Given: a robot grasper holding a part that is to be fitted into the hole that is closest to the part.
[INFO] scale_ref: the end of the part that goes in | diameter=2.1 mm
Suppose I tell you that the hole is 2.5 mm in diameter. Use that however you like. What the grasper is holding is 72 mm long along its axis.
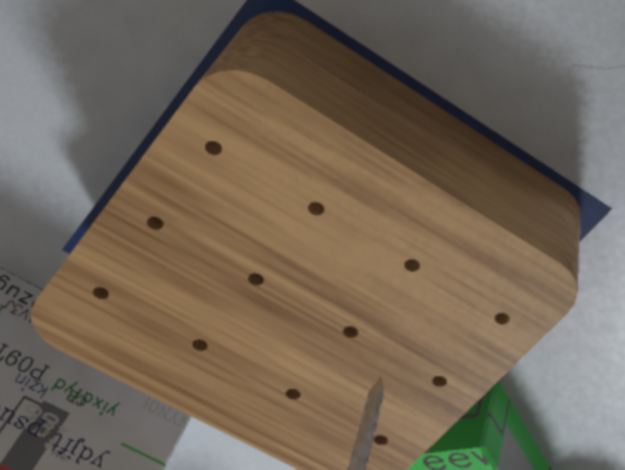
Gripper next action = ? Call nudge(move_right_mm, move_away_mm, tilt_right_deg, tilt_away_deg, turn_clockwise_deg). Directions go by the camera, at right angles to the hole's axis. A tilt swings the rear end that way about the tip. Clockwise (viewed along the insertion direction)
nudge(0.1, 0.4, -1, 9, 0)
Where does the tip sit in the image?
[380, 377]
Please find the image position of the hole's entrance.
[412, 265]
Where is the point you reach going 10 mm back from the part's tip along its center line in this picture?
[365, 434]
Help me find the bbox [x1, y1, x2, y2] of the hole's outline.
[404, 259, 420, 271]
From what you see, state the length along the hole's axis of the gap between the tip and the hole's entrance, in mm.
21.4 mm
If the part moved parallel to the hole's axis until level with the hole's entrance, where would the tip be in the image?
[412, 263]
